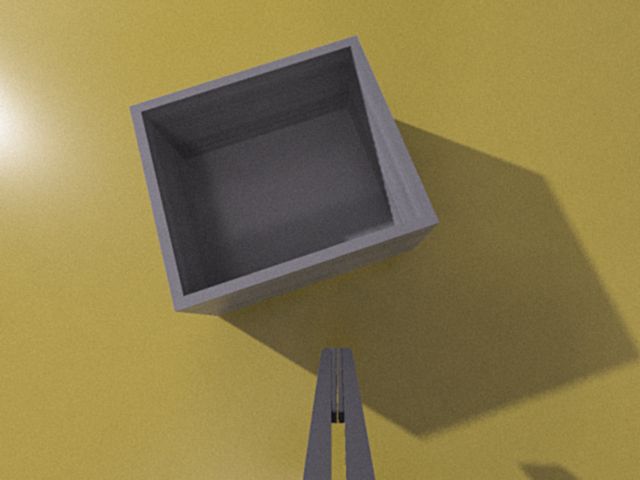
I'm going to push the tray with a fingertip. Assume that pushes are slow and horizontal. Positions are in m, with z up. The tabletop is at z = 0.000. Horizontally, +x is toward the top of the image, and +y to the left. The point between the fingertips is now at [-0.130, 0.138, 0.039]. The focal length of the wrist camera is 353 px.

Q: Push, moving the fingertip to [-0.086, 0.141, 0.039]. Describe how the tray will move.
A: It slides, and turns counterclockwise by about 5° (seen from above).

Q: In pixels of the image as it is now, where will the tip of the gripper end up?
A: [325, 225]

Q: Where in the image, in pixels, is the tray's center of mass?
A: [284, 188]

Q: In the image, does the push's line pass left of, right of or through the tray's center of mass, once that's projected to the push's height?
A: Right of it
